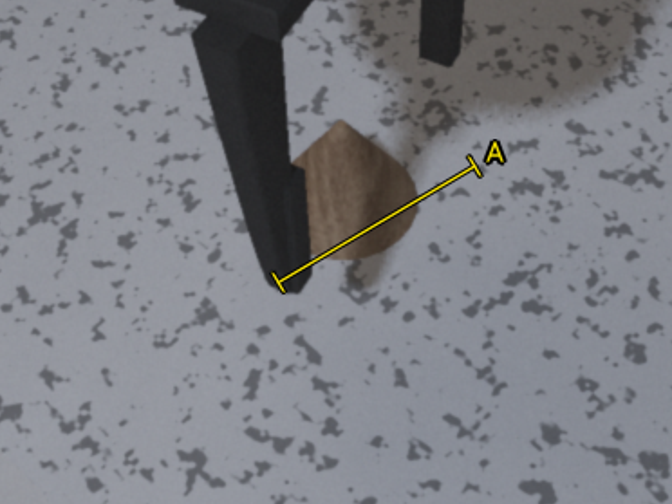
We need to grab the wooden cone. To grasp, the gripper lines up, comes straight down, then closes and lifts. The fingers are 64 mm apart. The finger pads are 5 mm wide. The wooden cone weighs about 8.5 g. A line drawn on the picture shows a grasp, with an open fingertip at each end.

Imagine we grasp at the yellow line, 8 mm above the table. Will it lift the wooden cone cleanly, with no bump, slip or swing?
No
